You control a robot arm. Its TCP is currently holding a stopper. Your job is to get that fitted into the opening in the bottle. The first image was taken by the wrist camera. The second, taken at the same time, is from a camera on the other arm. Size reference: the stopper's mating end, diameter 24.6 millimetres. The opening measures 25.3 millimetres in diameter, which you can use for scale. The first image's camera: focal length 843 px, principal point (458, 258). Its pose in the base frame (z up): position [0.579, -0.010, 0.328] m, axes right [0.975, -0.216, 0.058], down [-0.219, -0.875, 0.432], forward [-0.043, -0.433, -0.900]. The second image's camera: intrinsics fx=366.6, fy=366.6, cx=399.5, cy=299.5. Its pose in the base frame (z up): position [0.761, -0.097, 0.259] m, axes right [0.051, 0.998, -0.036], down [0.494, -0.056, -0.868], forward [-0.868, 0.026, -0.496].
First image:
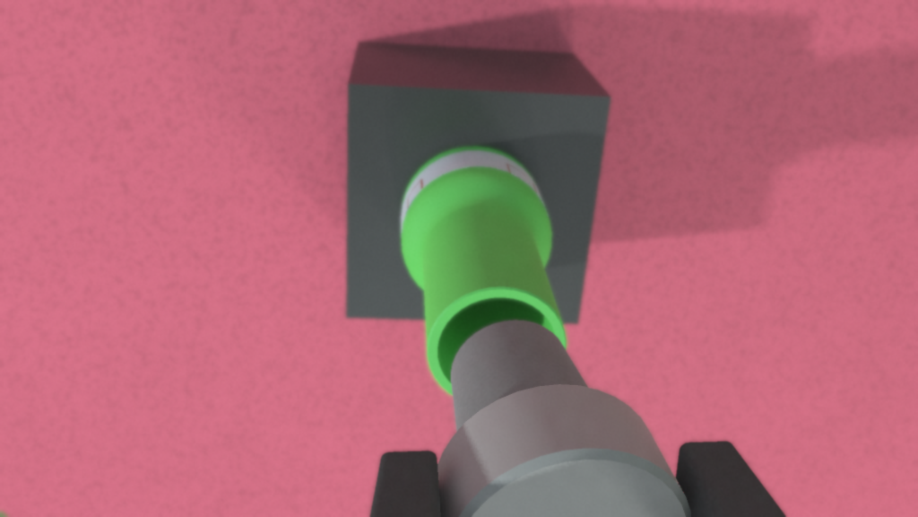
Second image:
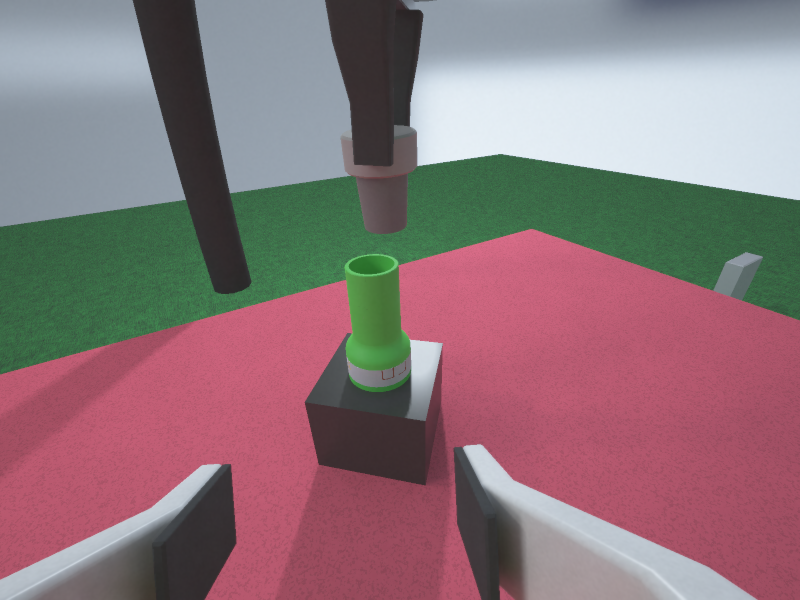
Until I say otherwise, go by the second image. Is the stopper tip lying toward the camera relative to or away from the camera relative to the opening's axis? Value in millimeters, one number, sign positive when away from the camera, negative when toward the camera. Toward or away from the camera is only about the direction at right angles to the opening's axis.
-2.1

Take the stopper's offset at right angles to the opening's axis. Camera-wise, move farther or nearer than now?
Farther

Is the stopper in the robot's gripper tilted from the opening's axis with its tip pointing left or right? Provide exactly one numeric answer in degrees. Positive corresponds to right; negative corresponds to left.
1.3

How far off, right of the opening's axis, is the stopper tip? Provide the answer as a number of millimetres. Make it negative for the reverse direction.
9.0

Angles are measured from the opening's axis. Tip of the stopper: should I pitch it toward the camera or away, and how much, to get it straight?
Toward, 4.1°

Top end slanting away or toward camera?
toward
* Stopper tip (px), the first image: (509, 371)
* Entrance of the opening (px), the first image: (497, 350)
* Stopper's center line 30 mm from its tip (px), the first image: (547, 482)
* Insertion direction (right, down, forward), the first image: [-0.06, -0.43, 0.90]
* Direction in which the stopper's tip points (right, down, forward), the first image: [-0.13, -0.43, 0.89]
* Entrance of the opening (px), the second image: (371, 264)
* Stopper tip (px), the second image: (385, 225)
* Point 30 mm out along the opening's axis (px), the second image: (367, 210)
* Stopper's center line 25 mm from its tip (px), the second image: (381, 176)
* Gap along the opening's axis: 22.3 mm
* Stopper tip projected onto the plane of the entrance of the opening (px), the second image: (388, 264)
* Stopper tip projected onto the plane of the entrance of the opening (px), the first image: (497, 312)

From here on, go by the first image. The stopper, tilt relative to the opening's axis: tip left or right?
Left

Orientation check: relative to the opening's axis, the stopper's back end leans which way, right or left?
Right
